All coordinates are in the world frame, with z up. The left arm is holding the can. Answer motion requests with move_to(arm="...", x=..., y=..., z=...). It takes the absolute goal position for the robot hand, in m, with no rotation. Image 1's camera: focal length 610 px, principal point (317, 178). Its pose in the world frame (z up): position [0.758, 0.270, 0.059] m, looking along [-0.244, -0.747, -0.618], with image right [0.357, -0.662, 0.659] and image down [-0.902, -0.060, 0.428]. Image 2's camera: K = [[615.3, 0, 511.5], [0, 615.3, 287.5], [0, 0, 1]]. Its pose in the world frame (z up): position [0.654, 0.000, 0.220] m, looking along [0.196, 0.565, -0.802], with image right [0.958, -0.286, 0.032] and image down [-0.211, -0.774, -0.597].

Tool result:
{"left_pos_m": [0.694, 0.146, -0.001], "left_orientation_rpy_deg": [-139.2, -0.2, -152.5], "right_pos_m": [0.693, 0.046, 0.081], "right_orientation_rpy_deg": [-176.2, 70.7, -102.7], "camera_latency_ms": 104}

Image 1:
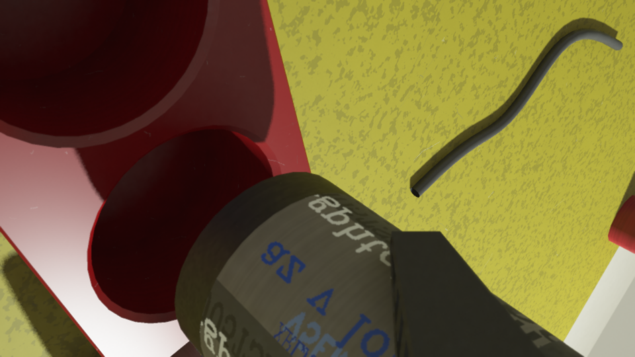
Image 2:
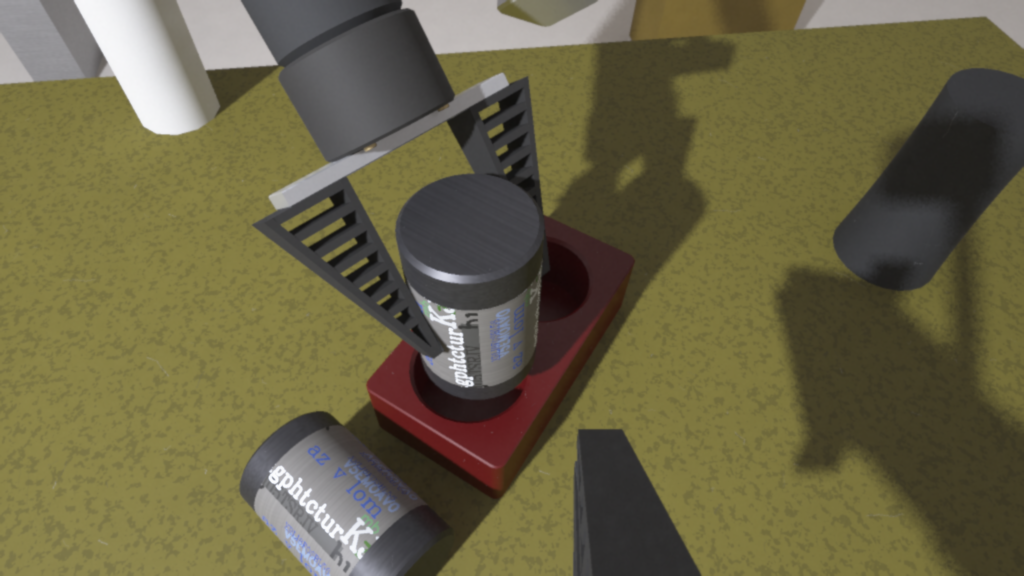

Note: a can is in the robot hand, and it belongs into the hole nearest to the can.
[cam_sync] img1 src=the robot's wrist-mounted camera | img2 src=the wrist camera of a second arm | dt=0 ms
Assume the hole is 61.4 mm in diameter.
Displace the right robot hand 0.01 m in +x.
move_to(arm="right", x=0.703, y=0.046, z=0.081)
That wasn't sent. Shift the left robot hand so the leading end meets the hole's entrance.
move_to(arm="left", x=0.691, y=0.152, z=-0.025)
